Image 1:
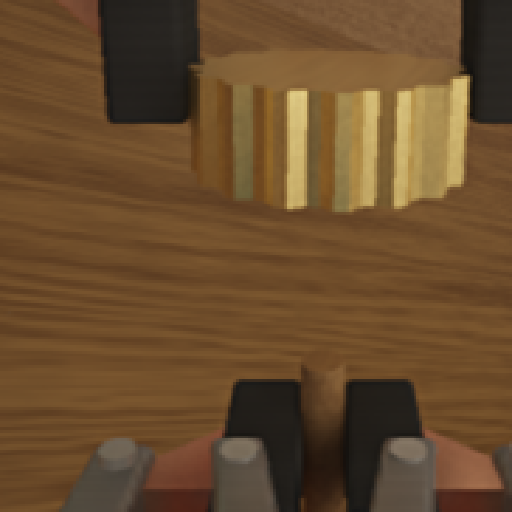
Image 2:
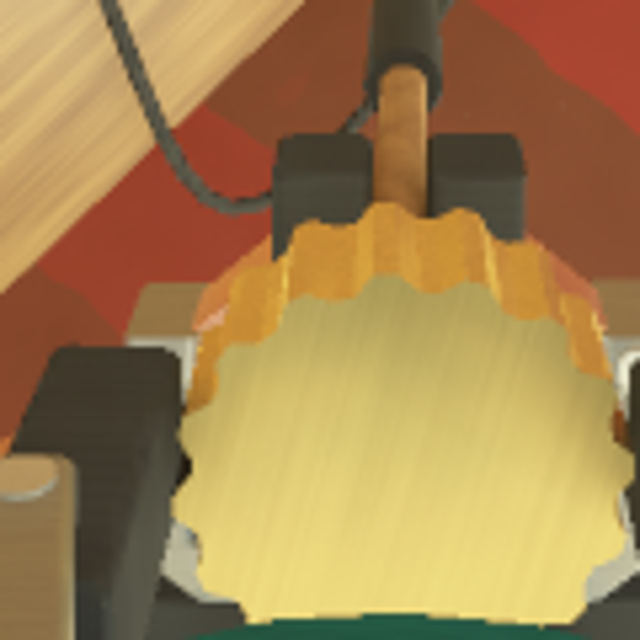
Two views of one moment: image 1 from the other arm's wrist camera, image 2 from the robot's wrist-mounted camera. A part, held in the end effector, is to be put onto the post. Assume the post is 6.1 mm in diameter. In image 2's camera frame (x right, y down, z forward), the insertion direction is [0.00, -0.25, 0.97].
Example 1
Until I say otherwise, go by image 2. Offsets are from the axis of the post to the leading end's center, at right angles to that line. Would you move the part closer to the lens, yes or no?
No

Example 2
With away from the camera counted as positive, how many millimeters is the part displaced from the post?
-1.3 mm
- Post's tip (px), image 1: (322,360)
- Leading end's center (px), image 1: (327,168)
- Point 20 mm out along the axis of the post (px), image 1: (321,222)
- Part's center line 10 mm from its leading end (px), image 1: (329,93)
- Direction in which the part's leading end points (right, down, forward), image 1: [-0.02, 0.97, 0.24]
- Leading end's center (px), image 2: (402,397)
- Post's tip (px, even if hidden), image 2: (397,268)
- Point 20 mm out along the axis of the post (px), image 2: (394,368)
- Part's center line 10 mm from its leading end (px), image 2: (404,463)
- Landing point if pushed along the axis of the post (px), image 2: (405,256)
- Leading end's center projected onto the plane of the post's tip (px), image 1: (328,355)

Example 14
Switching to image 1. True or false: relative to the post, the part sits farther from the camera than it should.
True

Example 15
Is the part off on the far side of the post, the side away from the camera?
Yes

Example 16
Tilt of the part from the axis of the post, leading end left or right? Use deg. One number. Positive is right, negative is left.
-1

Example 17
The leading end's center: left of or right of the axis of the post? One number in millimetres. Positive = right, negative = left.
+0.8
